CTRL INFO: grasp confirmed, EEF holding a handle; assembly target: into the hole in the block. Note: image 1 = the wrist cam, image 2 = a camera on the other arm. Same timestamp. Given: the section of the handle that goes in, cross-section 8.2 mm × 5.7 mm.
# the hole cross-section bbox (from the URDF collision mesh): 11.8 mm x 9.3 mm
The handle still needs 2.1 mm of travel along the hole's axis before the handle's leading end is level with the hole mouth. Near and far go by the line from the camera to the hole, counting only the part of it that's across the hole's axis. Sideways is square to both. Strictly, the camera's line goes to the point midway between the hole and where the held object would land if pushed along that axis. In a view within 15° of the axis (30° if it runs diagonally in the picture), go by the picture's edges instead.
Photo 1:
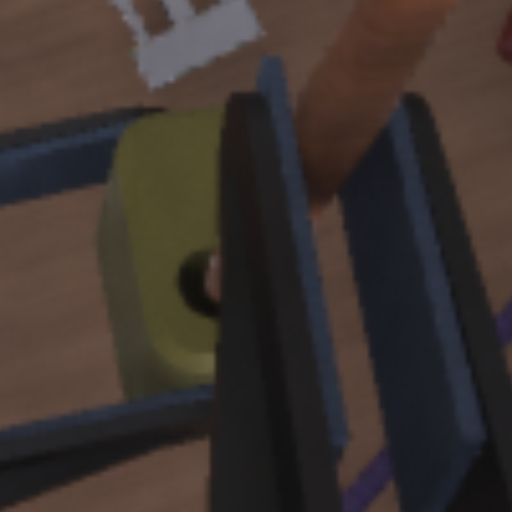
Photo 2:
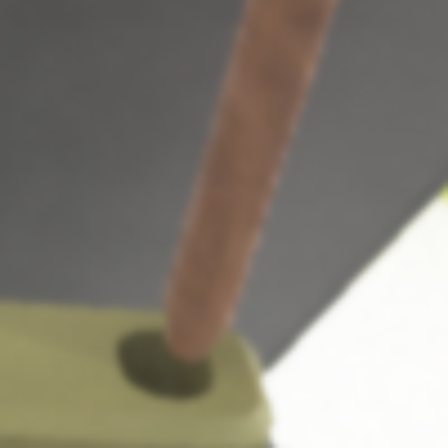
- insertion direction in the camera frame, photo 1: [0.02, 0.39, 0.92]
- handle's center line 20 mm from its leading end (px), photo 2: x=241, y=162
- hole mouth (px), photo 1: x=224, y=281
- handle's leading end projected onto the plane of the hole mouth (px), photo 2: x=180, y=362
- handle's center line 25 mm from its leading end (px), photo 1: x=270, y=226
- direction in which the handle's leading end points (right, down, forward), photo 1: [0.02, 0.39, 0.92]
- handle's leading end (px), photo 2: x=185, y=345
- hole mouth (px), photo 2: x=164, y=363
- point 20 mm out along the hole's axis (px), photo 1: x=252, y=232

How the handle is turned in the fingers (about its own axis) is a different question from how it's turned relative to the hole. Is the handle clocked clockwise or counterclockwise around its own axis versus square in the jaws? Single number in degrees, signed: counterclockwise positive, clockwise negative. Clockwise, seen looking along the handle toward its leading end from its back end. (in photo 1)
8
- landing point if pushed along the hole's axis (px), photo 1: x=229, y=293
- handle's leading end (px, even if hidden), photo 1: x=232, y=289

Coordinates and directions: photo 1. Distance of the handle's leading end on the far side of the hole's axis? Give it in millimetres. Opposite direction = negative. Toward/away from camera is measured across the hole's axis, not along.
-1.0

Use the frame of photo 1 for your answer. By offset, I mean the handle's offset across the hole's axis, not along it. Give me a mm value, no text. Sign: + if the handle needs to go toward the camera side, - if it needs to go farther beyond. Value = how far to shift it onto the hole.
-1.0

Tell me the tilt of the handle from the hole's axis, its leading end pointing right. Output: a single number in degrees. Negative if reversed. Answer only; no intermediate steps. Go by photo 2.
0
